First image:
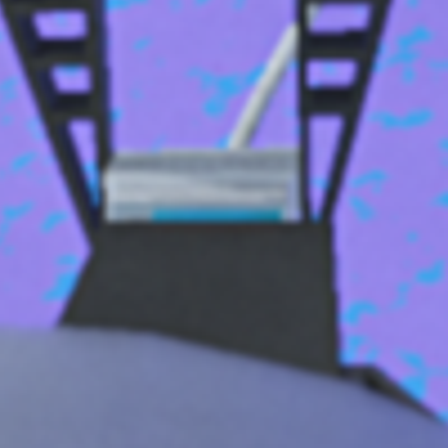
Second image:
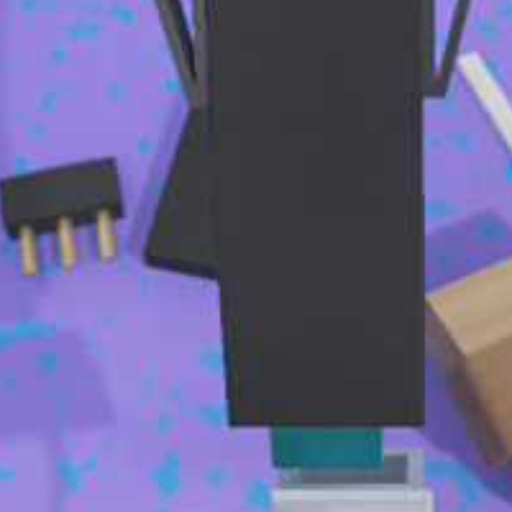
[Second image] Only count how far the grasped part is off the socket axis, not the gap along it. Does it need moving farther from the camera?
Yes.
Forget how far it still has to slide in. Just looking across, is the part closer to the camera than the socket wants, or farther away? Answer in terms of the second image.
closer
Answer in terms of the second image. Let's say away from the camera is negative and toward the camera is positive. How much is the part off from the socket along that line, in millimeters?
+2.6 mm
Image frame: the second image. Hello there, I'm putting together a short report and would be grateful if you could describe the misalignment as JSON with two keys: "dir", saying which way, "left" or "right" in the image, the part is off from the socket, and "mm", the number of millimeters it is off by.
{"dir": "left", "mm": 3.1}
